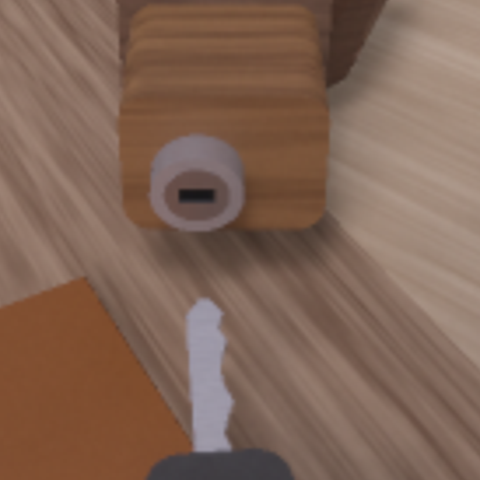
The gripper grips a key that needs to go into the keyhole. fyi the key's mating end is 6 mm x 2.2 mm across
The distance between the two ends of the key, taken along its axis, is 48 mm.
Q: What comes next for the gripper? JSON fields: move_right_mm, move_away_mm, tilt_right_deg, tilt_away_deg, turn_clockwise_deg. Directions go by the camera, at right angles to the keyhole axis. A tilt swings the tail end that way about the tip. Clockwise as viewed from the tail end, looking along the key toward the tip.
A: {"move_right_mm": -1.8, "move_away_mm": 0.1, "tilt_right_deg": -5, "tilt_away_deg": -4, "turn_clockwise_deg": 0}
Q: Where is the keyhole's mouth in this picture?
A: (196, 195)
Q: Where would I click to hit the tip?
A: (204, 304)
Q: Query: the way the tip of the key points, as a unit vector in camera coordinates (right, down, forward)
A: [-0.08, -0.61, 0.79]
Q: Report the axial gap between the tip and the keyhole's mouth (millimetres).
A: 26.7 mm
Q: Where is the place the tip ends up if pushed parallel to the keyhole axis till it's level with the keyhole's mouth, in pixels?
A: (206, 195)
